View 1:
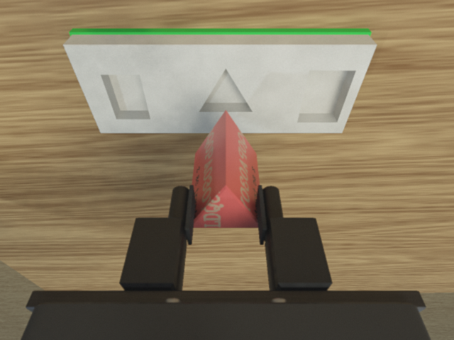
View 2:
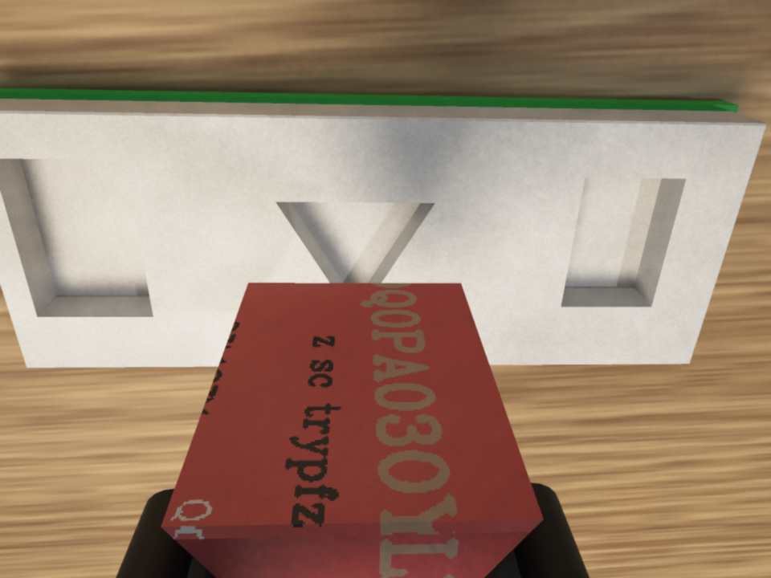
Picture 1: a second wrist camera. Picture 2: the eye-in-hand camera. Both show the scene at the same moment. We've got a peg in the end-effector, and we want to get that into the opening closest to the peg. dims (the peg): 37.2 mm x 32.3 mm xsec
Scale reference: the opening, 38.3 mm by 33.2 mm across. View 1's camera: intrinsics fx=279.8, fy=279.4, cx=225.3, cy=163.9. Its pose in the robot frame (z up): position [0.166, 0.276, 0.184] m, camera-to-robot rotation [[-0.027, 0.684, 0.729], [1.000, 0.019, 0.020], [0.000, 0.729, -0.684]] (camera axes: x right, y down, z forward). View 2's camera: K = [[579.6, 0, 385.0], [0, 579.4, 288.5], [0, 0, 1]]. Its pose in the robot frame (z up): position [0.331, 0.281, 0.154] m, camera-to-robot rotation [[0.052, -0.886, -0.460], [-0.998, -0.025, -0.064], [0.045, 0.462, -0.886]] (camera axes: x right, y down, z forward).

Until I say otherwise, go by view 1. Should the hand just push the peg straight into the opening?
Yes. It's lined up and straight, so guide it straight in.
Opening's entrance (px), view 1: (225, 98)
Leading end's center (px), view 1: (225, 139)
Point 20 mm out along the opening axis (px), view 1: (225, 116)
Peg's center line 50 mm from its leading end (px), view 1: (225, 211)
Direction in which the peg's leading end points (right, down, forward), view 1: [0.00, -0.72, 0.69]
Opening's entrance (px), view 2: (355, 244)
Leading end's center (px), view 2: (355, 332)
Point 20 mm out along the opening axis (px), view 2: (355, 281)
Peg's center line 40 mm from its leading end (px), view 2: (355, 504)
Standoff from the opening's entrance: 41.6 mm
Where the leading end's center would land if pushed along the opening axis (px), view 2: (355, 244)
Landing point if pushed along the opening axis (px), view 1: (225, 98)
